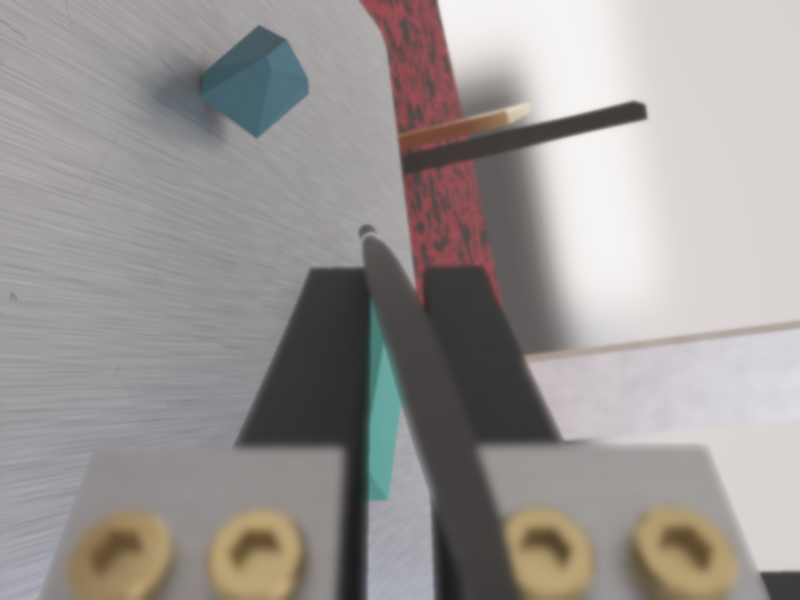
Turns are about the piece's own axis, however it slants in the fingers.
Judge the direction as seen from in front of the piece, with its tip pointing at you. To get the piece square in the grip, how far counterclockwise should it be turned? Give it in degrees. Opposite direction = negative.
14
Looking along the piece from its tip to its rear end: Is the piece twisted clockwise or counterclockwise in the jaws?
clockwise
